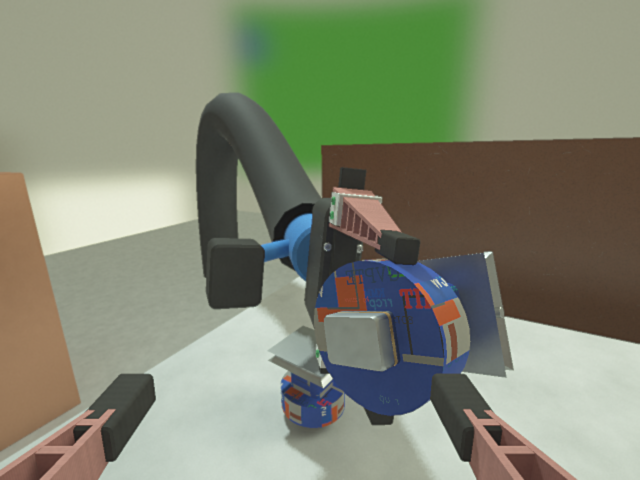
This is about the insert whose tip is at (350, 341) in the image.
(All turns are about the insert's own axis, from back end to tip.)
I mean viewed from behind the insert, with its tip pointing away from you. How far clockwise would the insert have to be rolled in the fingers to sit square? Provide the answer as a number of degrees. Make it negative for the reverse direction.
-20
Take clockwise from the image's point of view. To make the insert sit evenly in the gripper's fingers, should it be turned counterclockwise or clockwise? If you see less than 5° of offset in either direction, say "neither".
clockwise
